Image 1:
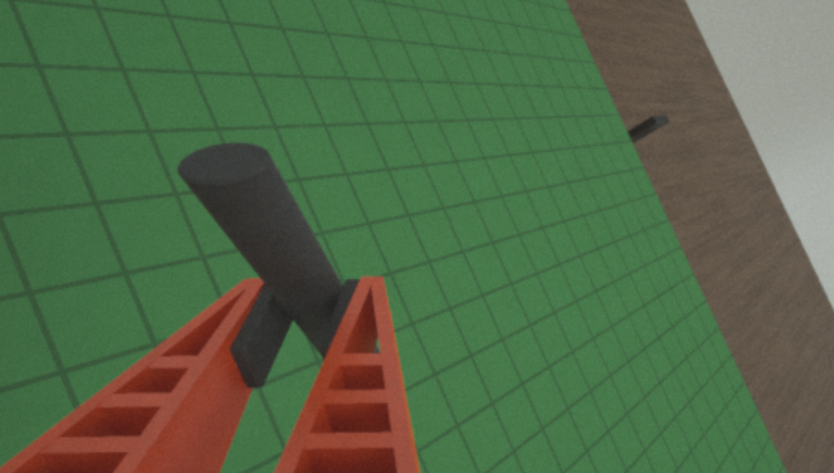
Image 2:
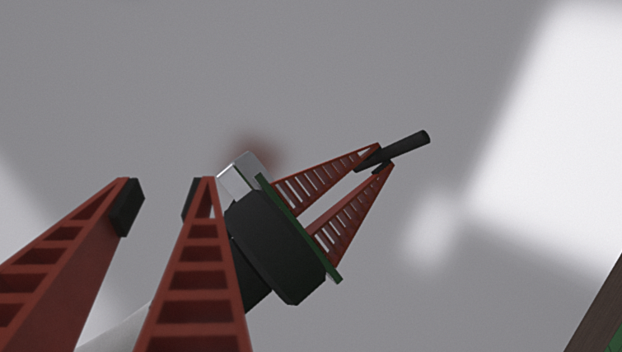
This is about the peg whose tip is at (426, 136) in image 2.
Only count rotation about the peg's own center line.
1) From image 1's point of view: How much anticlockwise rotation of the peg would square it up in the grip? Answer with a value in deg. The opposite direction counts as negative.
-8
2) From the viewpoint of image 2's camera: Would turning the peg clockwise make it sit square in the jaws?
no
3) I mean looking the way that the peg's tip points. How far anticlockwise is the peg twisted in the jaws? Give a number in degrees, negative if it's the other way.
+8
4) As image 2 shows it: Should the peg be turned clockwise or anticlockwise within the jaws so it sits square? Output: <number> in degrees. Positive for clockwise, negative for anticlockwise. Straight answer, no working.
-8
